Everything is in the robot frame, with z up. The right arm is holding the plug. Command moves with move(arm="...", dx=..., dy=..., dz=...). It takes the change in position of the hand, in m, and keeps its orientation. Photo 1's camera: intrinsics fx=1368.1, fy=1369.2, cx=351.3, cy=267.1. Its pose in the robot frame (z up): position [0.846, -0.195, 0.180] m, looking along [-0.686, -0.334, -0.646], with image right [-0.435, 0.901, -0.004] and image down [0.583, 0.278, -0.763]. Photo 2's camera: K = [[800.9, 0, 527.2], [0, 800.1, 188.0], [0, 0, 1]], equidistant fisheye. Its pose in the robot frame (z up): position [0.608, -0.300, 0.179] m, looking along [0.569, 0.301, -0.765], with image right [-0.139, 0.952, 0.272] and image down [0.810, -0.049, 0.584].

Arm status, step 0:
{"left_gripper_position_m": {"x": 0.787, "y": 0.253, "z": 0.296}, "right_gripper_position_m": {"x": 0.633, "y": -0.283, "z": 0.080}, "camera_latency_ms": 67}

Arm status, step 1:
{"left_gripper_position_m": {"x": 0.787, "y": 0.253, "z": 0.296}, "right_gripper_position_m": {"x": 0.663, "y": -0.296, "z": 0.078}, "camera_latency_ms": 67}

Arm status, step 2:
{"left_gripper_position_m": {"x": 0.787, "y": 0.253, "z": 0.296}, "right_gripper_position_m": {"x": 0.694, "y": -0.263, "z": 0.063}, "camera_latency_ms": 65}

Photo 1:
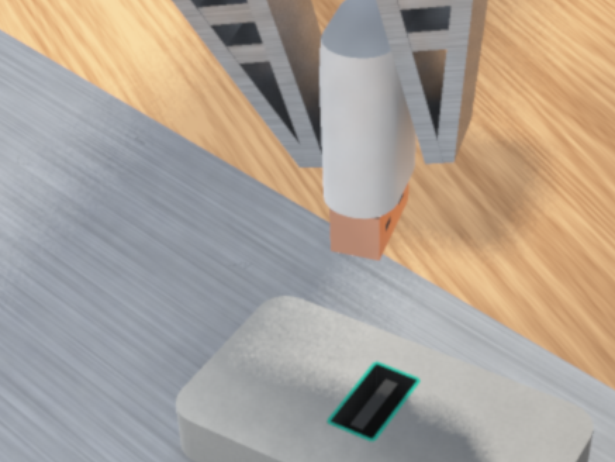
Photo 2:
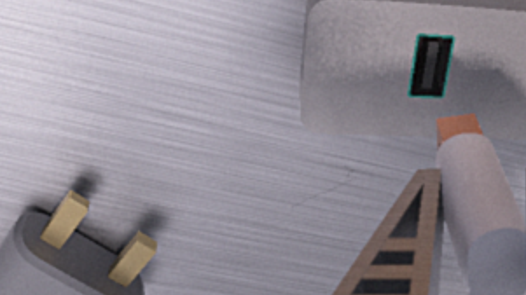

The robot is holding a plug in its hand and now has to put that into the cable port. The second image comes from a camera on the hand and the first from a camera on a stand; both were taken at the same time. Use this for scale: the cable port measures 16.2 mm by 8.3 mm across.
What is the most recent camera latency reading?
65 ms
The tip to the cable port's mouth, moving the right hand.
move(arm="right", dx=0.001, dy=0.001, dz=-0.037)
